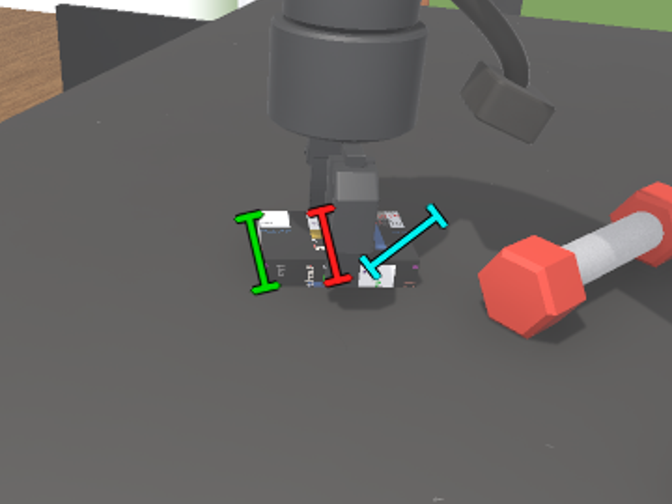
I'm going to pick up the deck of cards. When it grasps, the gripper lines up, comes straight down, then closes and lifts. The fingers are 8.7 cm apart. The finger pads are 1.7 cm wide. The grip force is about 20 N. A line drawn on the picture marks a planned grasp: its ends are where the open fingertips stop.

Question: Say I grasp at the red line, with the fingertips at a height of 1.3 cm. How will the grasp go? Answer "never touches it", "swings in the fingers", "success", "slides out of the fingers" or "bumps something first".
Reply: success
